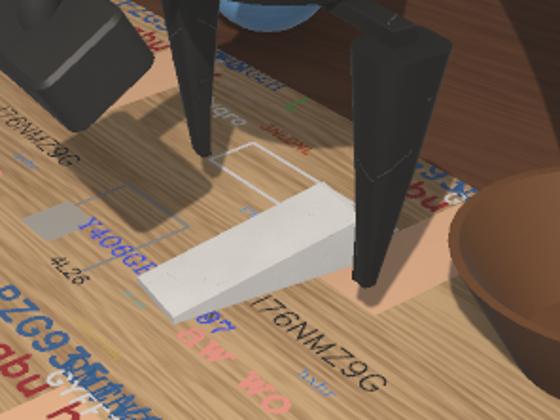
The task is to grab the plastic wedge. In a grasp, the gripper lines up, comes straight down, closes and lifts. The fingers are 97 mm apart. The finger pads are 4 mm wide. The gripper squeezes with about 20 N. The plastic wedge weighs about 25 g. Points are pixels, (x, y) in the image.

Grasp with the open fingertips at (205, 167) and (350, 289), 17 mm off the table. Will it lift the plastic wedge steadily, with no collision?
No
